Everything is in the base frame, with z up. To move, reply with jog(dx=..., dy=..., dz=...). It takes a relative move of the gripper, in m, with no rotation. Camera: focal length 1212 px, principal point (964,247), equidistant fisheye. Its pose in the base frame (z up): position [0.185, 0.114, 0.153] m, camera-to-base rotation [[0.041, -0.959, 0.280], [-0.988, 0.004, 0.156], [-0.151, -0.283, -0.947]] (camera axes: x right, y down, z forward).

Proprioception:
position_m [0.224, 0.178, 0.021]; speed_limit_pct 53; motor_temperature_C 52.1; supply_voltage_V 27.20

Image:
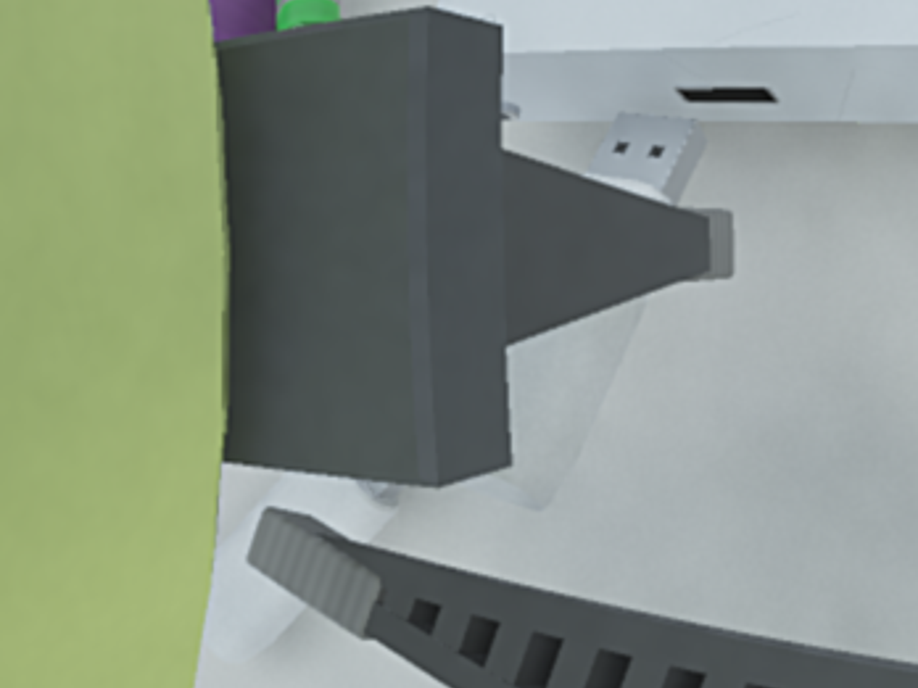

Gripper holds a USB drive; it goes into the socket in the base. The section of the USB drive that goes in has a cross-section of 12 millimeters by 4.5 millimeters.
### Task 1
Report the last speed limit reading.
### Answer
53%
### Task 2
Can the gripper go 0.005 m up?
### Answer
jog(dx=0.000, dy=0.000, dz=0.005)
